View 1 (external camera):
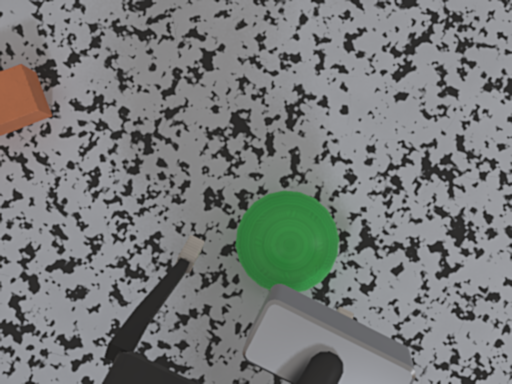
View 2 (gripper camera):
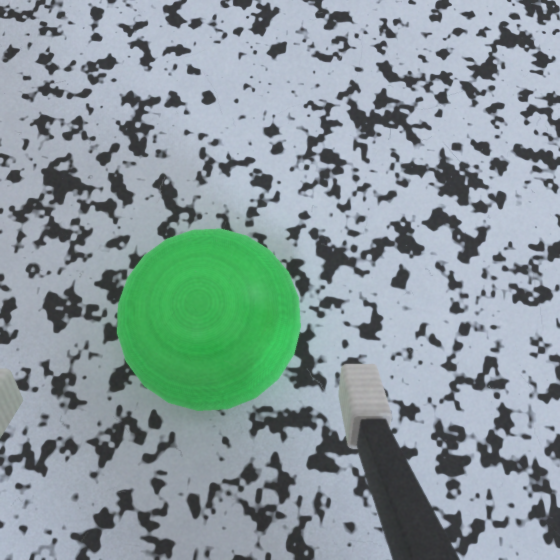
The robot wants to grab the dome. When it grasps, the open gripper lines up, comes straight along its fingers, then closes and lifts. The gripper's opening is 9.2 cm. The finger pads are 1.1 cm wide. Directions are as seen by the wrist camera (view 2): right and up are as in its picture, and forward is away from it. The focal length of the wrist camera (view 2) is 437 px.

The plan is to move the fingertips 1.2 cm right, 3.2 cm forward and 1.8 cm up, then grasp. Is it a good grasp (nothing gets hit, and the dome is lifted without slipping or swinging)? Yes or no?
Yes
